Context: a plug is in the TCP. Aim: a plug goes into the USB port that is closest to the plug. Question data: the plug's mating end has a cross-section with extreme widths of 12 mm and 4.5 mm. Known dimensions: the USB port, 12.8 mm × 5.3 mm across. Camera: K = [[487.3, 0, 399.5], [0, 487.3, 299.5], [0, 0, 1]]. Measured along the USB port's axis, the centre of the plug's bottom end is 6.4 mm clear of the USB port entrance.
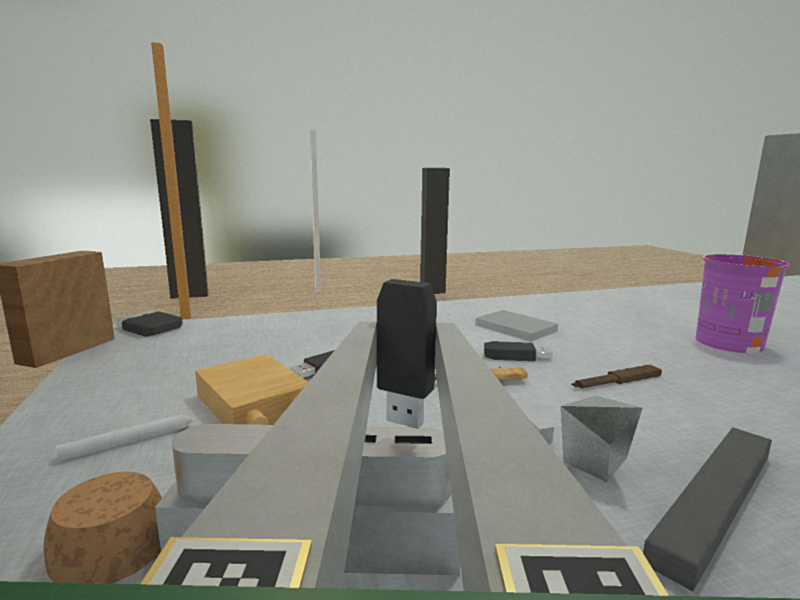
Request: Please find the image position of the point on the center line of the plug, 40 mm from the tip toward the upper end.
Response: x=406, y=308
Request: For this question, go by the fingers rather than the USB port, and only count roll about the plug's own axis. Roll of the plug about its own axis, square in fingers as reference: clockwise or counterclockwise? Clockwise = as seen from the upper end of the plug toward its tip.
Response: Clockwise
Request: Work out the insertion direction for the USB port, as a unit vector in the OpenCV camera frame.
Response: [-0.01, 0.97, 0.25]
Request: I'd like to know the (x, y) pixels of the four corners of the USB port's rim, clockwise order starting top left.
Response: x=394, y=435, x=431, y=435, x=432, y=444, x=394, y=443
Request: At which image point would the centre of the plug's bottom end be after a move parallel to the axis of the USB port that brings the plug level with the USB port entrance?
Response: x=404, y=439
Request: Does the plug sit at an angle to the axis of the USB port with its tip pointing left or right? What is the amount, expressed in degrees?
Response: 0°
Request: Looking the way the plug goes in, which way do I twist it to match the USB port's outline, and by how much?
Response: Counterclockwise, 25°
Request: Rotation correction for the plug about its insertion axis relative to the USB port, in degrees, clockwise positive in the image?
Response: -25
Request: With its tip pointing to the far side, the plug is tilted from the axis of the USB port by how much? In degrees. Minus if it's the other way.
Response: 0
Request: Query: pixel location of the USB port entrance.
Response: x=413, y=439
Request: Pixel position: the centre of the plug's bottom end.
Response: x=405, y=422
